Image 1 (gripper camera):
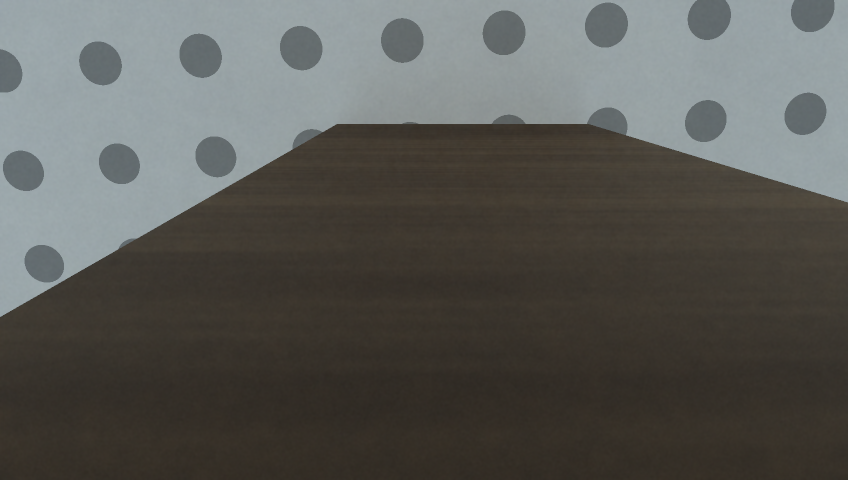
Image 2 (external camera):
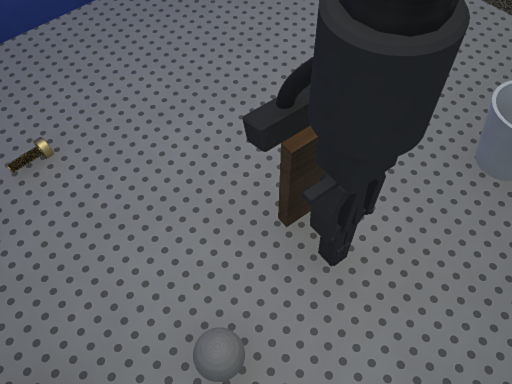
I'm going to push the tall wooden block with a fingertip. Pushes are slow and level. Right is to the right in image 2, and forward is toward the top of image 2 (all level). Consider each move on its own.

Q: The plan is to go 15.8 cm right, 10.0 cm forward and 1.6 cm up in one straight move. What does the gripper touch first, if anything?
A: The cup

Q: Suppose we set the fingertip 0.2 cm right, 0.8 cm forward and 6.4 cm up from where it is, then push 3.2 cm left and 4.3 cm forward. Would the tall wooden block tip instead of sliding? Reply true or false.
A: true

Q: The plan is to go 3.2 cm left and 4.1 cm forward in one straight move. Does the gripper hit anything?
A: Yes.
